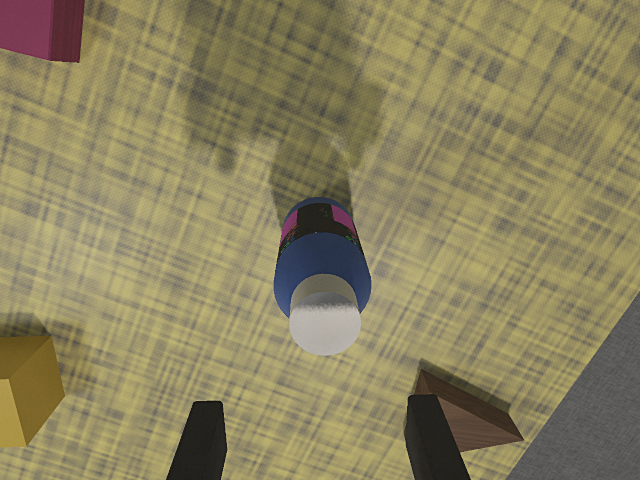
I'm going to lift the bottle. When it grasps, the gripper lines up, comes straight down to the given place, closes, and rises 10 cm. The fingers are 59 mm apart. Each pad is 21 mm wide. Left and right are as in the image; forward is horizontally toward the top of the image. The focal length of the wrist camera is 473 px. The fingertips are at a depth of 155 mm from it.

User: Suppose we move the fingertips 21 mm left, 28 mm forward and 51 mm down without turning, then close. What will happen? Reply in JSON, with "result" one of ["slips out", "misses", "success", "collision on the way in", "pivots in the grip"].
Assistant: {"result": "collision on the way in"}
